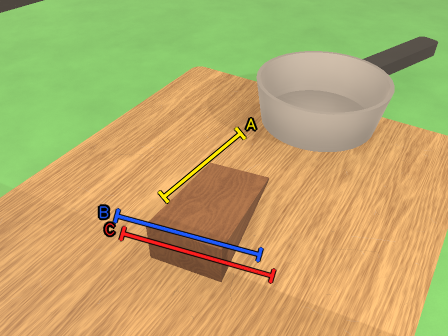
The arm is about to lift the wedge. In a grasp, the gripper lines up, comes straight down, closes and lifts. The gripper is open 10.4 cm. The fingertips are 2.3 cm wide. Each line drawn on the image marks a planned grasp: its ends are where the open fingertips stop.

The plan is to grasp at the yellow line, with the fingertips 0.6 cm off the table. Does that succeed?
No
